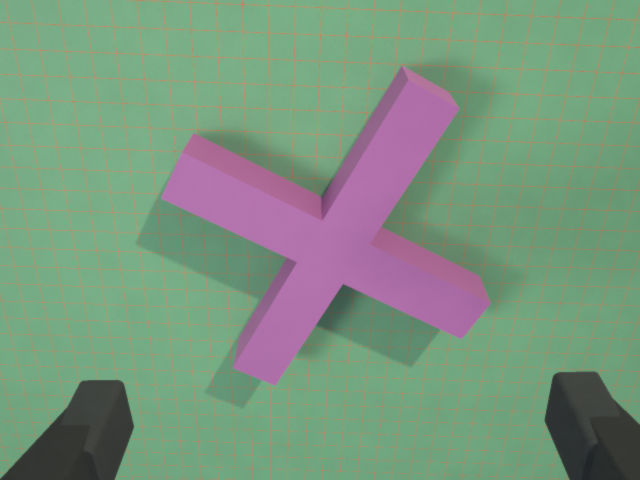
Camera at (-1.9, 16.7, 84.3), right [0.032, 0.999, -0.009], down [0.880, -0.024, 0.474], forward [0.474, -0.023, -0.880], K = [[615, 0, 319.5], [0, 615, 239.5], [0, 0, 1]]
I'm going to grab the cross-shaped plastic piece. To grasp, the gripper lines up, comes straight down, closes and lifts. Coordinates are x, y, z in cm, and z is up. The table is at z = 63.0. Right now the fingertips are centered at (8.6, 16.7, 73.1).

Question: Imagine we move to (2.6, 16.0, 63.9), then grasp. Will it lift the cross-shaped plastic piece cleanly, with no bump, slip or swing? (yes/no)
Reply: no

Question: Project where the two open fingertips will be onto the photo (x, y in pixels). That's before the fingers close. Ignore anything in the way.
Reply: (154, 68) and (463, 59)

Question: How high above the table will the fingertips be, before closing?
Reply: 0.9 cm
